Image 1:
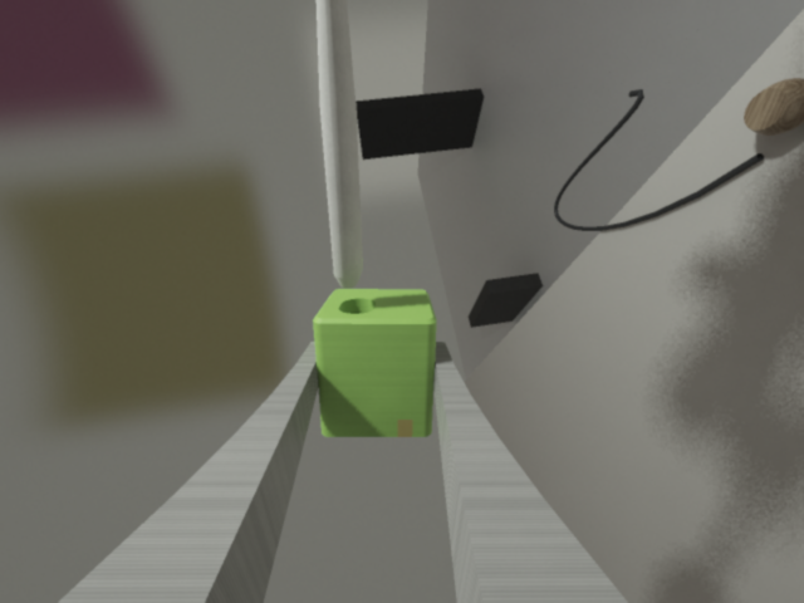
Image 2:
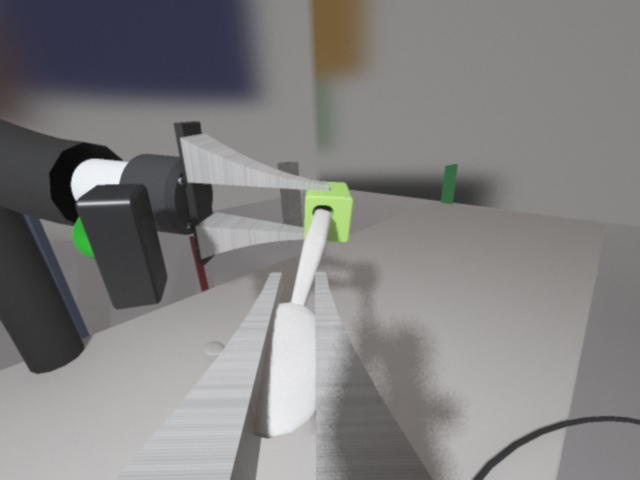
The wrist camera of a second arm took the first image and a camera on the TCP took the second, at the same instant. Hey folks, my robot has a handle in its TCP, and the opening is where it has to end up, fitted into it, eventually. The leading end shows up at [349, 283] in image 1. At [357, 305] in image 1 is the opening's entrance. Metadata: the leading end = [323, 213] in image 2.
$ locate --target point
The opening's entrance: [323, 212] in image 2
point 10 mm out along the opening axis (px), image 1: [356, 273]
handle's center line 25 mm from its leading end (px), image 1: [344, 195]
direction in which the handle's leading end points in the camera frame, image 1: [-0.01, 0.90, 0.43]
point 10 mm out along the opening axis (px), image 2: [323, 218]
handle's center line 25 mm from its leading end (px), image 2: [319, 229]
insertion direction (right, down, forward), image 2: [-0.02, -0.46, 0.89]
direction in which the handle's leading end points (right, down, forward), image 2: [0.11, -0.45, 0.88]
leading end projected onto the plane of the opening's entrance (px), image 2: [323, 209]
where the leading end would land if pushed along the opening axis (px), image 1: [350, 305]
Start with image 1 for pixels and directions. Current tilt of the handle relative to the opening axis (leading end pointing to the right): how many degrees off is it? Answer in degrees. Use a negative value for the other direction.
1
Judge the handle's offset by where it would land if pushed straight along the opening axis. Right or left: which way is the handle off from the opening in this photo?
It's off to the left.
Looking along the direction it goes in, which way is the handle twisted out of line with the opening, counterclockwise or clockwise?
It's twisted 10° clockwise out of line.
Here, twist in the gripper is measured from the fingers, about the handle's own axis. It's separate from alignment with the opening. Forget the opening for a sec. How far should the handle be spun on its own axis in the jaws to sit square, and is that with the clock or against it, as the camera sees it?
12 degrees against the clock
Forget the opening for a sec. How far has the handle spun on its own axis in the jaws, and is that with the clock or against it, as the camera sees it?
12 degrees with the clock
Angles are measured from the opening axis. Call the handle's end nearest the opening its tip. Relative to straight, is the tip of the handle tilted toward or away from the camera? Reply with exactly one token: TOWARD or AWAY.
AWAY
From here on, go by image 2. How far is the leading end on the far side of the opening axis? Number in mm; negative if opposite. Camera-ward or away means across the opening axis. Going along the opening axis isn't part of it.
-2
